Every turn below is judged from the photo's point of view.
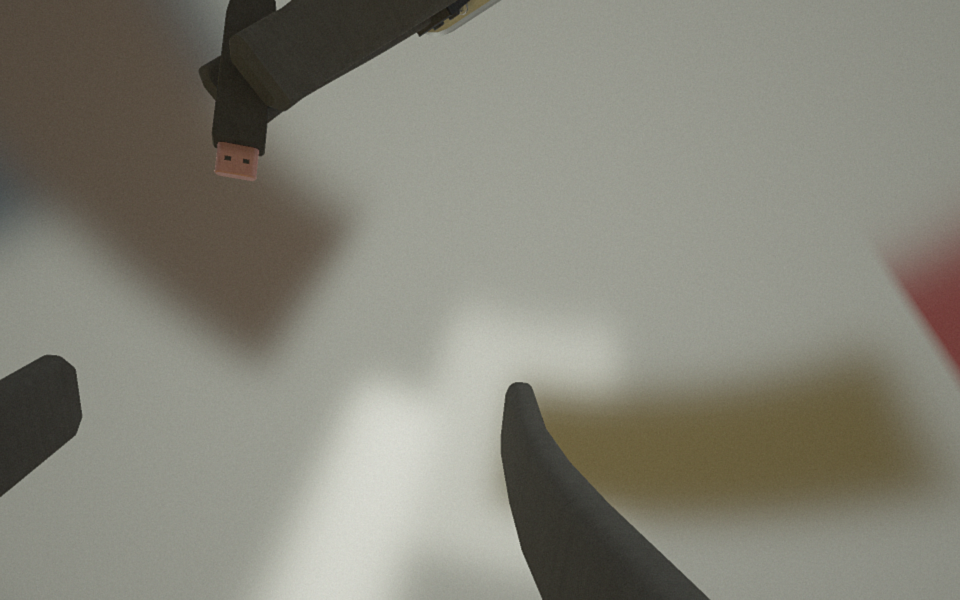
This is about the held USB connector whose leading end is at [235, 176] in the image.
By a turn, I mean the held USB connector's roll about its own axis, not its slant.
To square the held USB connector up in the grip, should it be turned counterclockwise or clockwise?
clockwise
